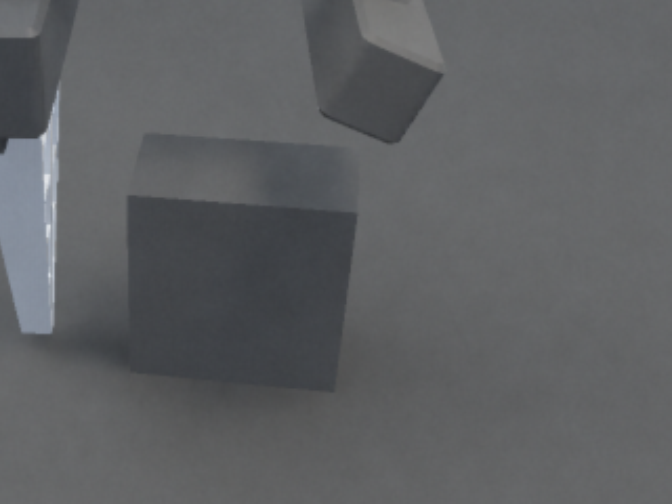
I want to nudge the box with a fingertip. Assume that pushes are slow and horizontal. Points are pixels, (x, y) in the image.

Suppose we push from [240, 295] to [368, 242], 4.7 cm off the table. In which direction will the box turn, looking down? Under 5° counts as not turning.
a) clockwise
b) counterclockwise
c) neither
b
